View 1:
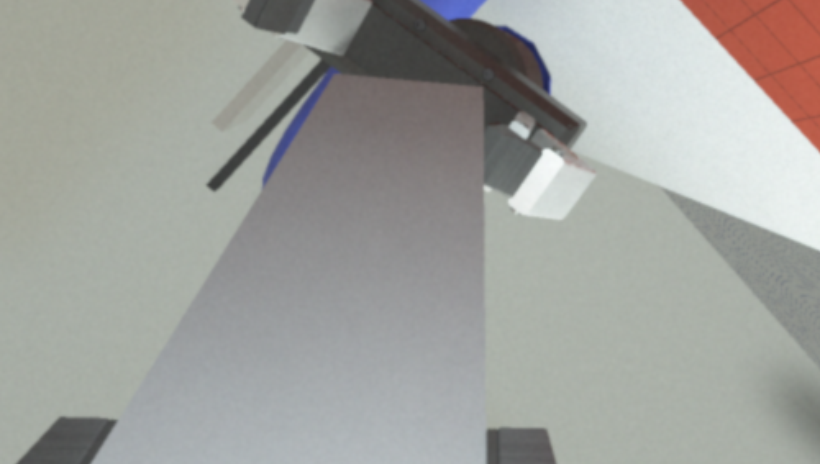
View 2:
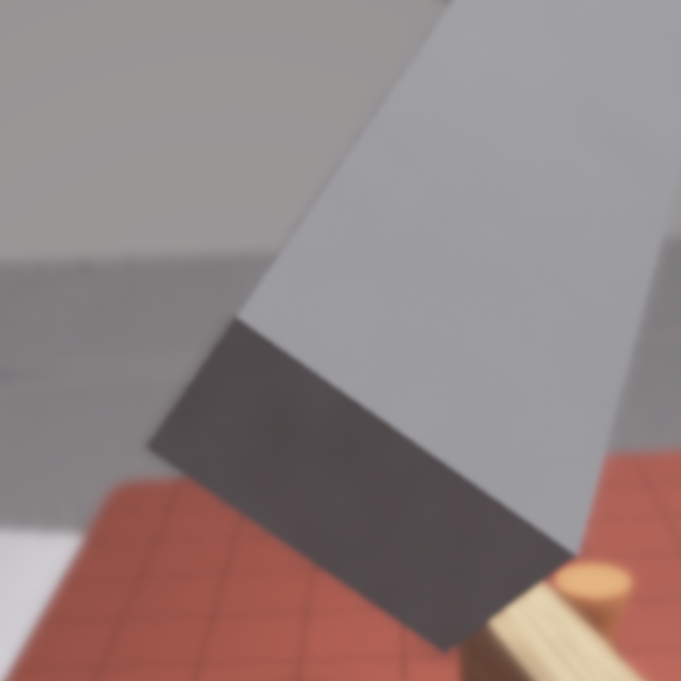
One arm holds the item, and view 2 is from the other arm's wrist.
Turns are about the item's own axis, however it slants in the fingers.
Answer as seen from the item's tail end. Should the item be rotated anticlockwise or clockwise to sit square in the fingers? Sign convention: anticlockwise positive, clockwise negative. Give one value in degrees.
4

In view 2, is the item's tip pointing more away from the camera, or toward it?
toward
